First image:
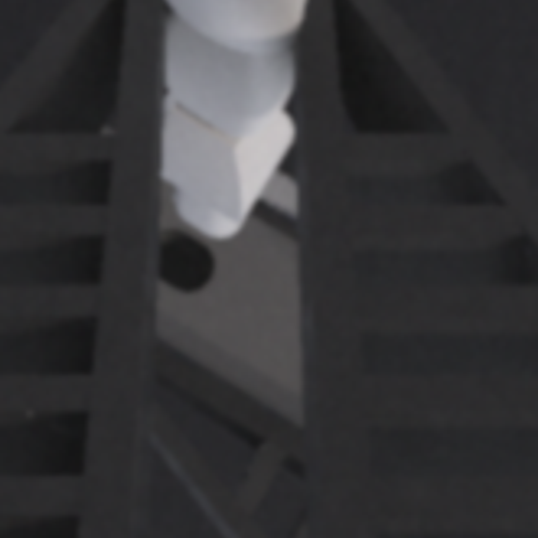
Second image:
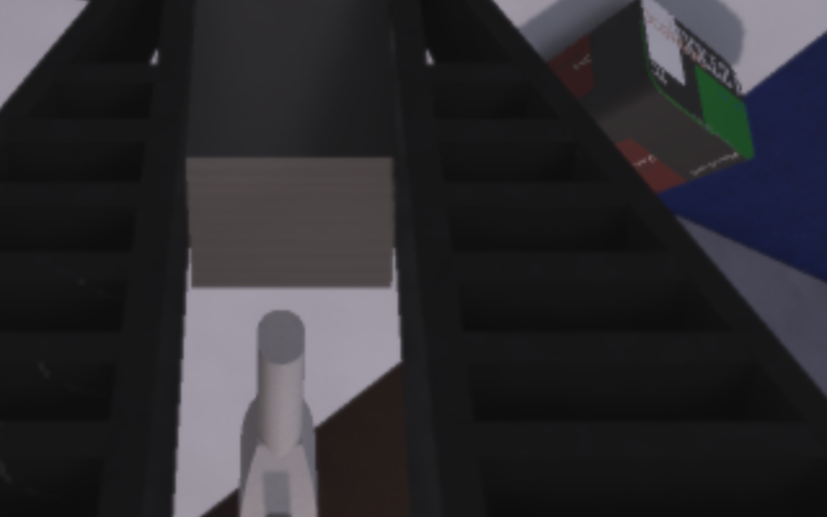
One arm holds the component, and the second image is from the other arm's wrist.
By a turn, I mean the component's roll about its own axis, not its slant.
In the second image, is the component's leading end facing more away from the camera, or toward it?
Toward
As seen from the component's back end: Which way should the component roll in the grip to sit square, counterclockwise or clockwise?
Counterclockwise
